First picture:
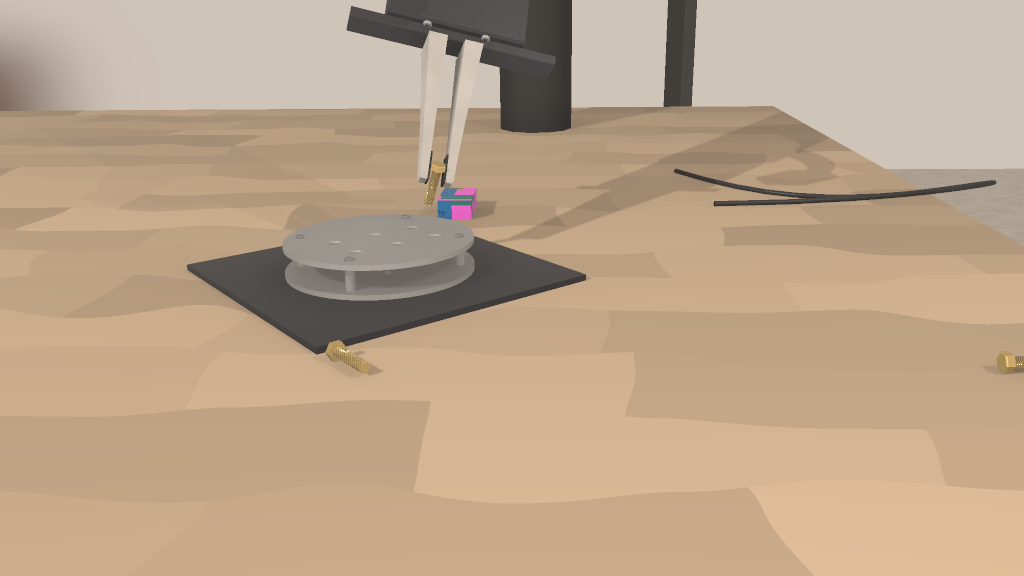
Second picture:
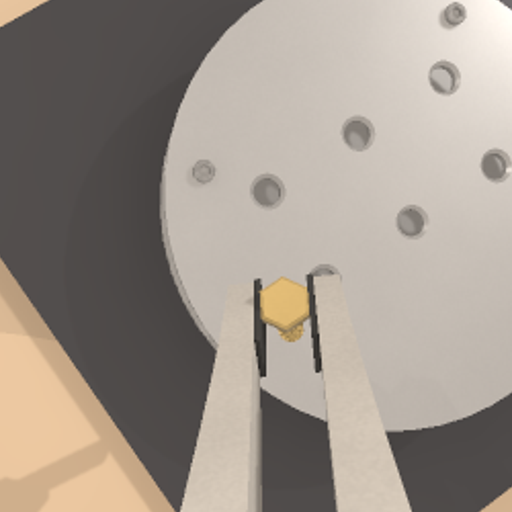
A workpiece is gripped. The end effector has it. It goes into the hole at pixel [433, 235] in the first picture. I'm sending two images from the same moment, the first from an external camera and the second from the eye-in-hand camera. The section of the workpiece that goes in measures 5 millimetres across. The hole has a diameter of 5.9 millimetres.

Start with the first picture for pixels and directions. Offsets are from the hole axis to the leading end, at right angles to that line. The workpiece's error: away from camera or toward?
Away from the camera.
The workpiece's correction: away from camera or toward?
Toward the camera.
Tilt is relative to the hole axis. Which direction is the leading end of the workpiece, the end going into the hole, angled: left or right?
left
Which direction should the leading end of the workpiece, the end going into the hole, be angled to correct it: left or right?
right
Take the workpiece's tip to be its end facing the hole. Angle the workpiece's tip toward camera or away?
toward
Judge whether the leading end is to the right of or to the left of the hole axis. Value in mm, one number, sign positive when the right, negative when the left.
-2.3
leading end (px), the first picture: (428, 204)
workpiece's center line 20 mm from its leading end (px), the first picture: (436, 172)
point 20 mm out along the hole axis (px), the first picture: (432, 198)
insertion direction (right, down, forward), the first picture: [0.01, 0.95, 0.32]
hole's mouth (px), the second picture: (267, 191)
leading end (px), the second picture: (291, 329)
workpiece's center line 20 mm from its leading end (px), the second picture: (285, 308)
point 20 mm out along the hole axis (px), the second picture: (289, 175)
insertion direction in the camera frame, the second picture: [-0.19, -0.01, 0.98]
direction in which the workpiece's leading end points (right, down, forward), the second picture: [0.08, 0.21, 0.97]
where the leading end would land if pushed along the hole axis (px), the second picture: (279, 327)
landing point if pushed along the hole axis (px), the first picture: (429, 222)
